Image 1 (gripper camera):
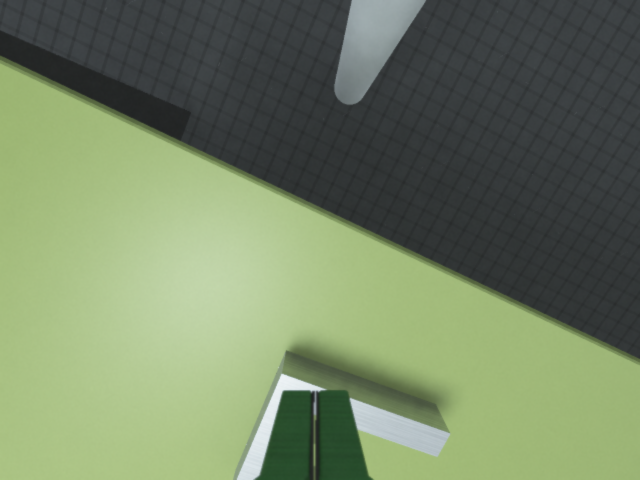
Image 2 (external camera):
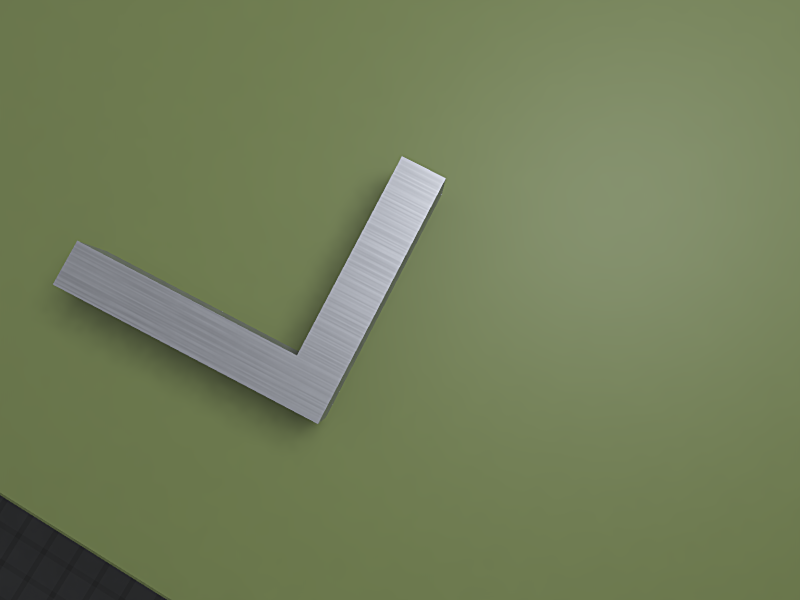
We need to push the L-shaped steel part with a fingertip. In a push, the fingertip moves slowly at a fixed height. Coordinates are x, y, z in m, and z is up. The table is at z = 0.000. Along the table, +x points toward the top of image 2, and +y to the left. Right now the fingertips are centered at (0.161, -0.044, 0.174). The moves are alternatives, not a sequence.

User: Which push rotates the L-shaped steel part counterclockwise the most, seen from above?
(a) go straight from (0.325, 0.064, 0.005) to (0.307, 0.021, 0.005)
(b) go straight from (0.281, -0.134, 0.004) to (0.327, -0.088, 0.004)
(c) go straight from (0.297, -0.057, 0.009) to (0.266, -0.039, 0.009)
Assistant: (b)

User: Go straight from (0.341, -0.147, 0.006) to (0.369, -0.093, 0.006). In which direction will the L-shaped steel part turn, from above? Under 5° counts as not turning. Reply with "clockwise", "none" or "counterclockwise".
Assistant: counterclockwise

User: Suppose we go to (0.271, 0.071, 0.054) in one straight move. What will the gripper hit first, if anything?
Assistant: Nothing

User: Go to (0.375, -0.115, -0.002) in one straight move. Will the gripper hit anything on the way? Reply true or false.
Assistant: true

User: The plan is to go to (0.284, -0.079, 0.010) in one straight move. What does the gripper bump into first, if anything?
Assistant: The L-shaped steel part
